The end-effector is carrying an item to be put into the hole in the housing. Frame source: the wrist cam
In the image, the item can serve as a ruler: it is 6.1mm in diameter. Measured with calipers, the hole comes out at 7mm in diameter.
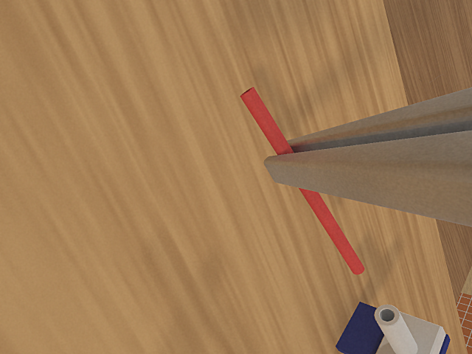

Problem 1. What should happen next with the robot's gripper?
Move the item 1.3 mm right and 2.4 mm to the near side. Then push it straight in.
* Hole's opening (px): (386, 314)
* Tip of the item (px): (358, 269)
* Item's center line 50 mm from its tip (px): (309, 191)
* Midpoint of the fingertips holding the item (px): (277, 161)
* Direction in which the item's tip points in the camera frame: [0.55, 0.77, 0.32]
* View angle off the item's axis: 45 degrees
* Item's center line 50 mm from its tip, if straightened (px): (313, 190)
